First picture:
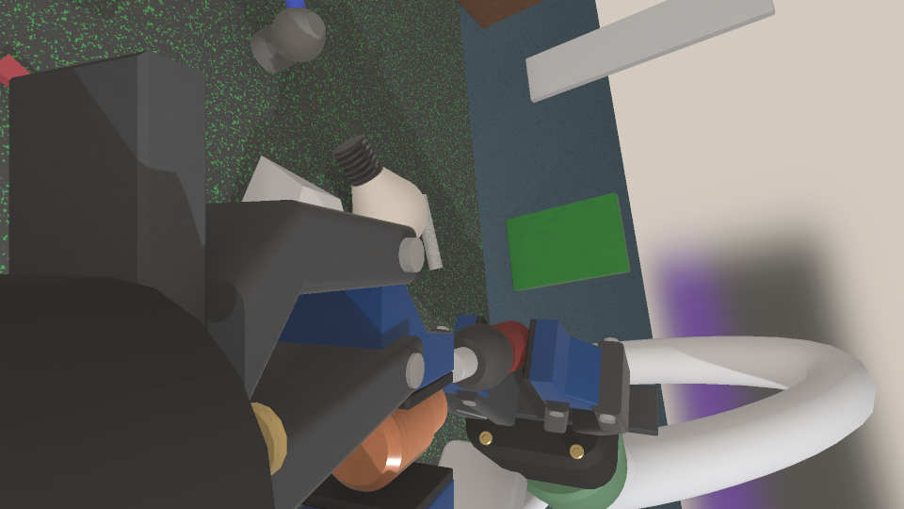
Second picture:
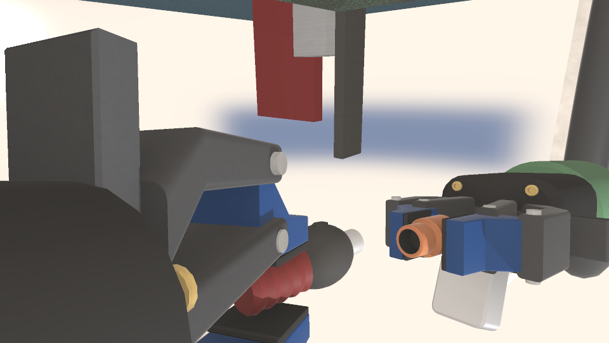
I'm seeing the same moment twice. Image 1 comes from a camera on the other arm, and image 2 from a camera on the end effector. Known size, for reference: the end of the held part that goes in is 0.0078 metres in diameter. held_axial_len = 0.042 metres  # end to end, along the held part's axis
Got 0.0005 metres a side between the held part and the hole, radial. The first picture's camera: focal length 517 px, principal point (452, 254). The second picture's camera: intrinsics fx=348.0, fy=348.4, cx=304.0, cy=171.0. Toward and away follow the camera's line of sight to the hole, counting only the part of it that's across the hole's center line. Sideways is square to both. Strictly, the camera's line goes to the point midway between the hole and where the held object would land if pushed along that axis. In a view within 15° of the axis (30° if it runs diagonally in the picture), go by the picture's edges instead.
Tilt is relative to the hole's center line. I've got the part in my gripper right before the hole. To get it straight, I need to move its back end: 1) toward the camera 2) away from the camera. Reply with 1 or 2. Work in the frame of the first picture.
2
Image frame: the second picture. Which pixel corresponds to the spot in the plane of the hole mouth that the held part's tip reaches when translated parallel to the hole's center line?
(405, 229)
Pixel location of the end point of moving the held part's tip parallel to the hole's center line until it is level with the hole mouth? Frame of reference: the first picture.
(401, 394)
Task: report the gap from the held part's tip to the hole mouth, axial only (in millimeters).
26
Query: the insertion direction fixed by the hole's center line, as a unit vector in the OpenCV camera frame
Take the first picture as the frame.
[-0.36, 0.00, -0.93]
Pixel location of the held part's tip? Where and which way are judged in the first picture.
(450, 367)
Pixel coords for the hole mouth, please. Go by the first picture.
(420, 404)
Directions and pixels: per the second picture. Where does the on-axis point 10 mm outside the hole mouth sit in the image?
(391, 245)
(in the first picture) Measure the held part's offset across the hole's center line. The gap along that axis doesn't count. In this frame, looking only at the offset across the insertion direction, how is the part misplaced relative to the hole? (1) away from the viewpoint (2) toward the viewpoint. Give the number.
1
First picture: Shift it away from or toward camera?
Toward
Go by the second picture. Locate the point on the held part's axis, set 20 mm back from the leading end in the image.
(306, 260)
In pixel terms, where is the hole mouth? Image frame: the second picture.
(409, 241)
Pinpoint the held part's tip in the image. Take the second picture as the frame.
(355, 240)
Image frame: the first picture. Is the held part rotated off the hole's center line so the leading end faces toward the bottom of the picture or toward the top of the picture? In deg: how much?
4.6° up
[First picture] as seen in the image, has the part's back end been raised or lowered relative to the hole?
it's been lowered.
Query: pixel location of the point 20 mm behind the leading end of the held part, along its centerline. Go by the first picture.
(485, 354)
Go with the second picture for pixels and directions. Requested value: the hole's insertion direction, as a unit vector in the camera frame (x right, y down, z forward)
[0.79, -0.03, 0.62]
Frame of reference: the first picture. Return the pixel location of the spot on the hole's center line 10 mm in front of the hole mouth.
(439, 391)
